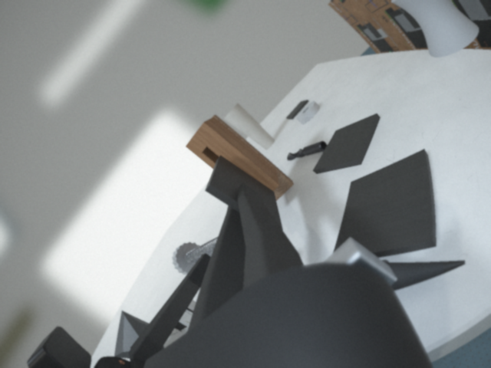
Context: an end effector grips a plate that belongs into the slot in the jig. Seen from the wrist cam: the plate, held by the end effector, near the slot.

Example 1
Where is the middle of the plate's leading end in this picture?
(246, 176)
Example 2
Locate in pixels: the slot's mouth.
(230, 171)
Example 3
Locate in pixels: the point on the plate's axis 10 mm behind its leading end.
(246, 180)
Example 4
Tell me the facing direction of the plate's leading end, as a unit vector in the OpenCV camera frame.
[0.00, -0.41, 0.91]
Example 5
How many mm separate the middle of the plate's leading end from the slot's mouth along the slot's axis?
Can't tell exactly from this far: probably 0 to 21 mm. A closer look would help.
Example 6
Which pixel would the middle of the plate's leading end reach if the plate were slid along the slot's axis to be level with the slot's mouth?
(246, 174)
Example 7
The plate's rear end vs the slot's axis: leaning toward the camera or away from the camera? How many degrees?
0°
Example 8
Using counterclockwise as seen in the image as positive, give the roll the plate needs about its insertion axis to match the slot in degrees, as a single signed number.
-5
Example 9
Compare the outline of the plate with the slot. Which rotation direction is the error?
Counterclockwise
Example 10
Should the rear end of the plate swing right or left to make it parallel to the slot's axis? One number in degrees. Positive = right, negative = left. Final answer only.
-4
